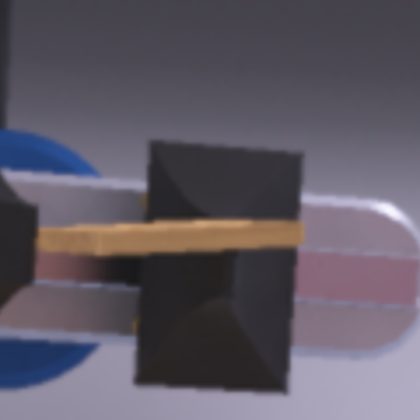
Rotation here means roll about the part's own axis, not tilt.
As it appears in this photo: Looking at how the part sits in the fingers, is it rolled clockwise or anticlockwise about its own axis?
Anticlockwise

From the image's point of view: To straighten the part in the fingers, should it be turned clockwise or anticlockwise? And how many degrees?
7° clockwise
